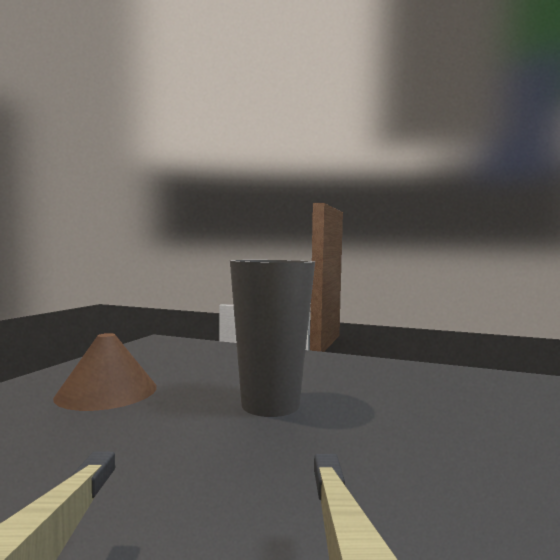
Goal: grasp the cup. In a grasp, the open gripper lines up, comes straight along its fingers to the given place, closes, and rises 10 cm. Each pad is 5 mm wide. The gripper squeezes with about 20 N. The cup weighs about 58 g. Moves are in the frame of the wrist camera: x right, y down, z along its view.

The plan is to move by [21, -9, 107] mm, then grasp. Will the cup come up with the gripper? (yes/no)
no

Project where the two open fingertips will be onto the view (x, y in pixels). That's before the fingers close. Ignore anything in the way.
[213, 373] and [331, 375]
